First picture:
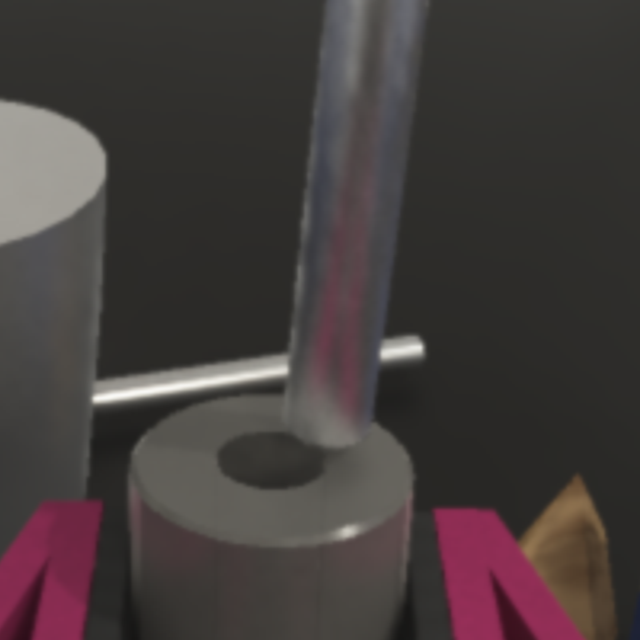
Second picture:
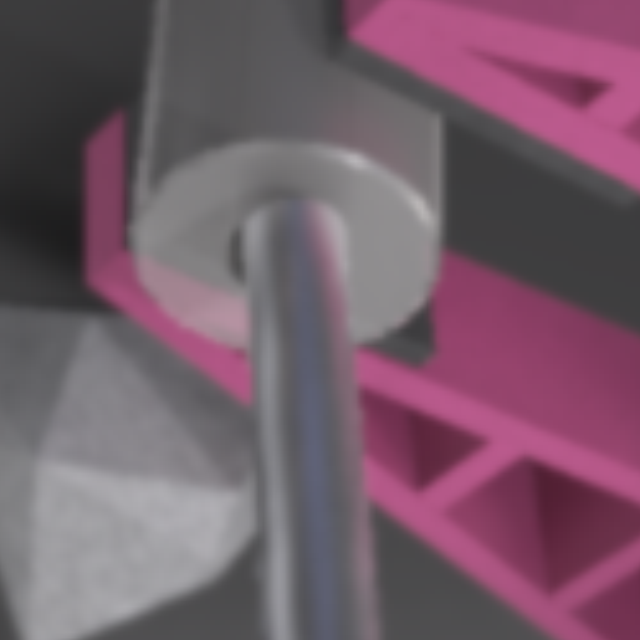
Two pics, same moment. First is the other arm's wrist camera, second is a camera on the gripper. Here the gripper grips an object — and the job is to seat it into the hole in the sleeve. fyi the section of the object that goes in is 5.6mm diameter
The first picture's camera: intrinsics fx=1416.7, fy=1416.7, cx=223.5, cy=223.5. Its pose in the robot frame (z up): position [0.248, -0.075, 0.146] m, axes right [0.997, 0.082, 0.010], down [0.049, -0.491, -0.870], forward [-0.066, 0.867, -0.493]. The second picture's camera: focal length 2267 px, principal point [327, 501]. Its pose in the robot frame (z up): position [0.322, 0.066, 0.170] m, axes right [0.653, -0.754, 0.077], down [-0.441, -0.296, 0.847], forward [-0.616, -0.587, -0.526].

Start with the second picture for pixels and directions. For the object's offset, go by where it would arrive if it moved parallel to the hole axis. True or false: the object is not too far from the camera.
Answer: True
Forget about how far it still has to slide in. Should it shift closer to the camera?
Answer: No
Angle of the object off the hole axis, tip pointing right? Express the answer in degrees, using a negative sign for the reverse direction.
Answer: -5
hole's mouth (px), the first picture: [271, 459]
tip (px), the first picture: [325, 432]
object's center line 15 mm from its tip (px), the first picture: [350, 221]
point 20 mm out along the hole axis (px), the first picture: [281, 159]
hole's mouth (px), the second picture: [285, 258]
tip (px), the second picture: [293, 223]
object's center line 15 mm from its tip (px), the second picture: [307, 433]
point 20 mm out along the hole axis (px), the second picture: [268, 540]
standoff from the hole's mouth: 1.0 mm
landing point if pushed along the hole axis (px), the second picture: [294, 210]
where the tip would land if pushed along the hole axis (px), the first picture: [324, 445]
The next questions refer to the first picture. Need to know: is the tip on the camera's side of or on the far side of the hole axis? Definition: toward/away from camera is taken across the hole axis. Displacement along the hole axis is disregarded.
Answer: far side
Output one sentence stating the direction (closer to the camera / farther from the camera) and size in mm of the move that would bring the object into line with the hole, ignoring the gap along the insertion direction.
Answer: Move it 2.1 mm closer to the camera.
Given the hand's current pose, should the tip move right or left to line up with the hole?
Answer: left
